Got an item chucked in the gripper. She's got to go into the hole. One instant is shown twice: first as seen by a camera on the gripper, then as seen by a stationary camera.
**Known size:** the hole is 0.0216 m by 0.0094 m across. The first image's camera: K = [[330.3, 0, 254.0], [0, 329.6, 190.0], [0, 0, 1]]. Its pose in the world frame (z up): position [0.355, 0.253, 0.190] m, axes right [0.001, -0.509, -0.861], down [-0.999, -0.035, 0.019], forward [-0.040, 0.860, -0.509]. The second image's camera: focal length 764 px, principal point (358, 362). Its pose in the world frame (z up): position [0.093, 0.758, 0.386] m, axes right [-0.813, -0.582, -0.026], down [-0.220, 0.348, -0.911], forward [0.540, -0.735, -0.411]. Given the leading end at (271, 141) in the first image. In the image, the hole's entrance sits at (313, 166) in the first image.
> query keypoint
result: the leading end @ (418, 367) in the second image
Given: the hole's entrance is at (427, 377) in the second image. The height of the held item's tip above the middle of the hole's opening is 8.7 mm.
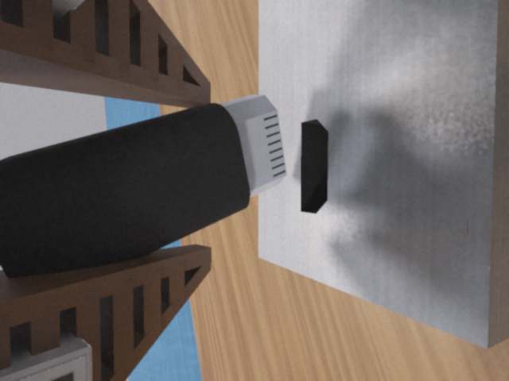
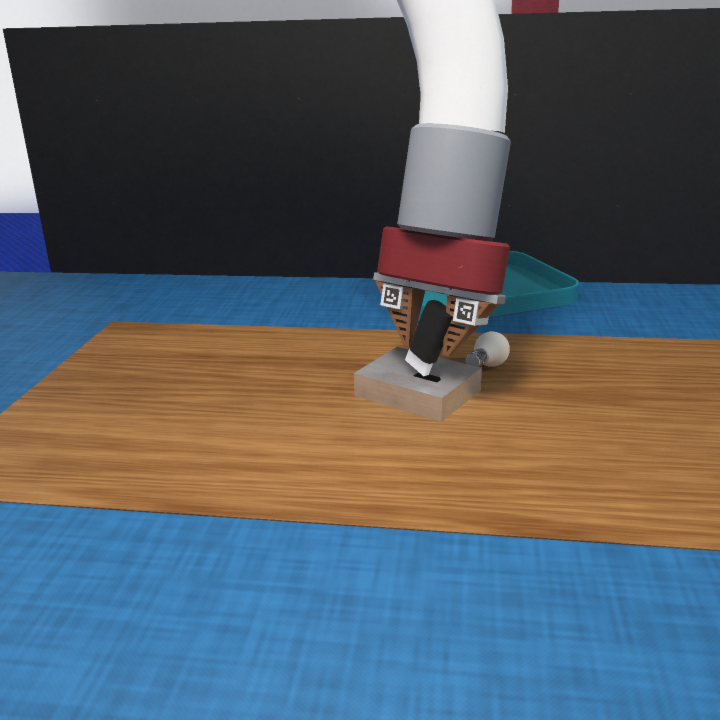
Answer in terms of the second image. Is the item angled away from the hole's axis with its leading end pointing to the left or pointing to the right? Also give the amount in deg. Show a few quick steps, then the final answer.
Leading end at (418, 367)
50 mm back along its center line: (439, 311)
If it were straight, that would be at (418, 303)
The difference has a component of 20.9 px to the right
At about 1.41 px/mm, that's 20.9 / 1.41 = 14.8 mm
Its rear end leans asin(14.8 / 50) = 17° that way, so its leading end points to the left
Final answer: left, 17 deg

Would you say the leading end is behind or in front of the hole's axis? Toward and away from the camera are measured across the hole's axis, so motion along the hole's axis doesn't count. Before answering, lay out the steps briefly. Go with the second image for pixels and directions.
The second image: leading end at (418, 367), hole at (427, 377)
The first image: leading end at (271, 141), hole at (313, 166)
Let g be the gap along the axis, d the offset away from the second image's camera, and s the offset to the right in the second image
s ≈ -7.3 mm
In the second image it looks 7.4 mm out along the axis: 0.9 g + 0.43 d = 7.4
In the first image it looks 9.7 mm out along the axis: 0.76 g - 0.54 d - 0.36 s = 9.7
Solving: g = 8.7 mm, d = -0.9 mm
Final answer: in front

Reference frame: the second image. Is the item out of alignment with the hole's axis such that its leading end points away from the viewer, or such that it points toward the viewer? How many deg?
away, 10 deg

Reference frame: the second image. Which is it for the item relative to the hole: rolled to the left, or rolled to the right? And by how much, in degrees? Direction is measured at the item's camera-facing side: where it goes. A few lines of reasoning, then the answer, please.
Across its leading end, its midline runs from (408, 358) to (427, 375)
Matched to the hole, that would run from (407, 359) to (429, 374)
So it's rolled about 12° to the left
Final answer: left, 12 deg
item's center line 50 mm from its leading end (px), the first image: (19, 233)
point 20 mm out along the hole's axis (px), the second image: (428, 352)
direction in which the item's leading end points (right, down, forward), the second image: [-0.26, 0.79, 0.56]
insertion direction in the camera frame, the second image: [0.03, 0.91, 0.41]
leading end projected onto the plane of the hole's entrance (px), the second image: (418, 377)
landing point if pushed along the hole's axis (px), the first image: (301, 143)
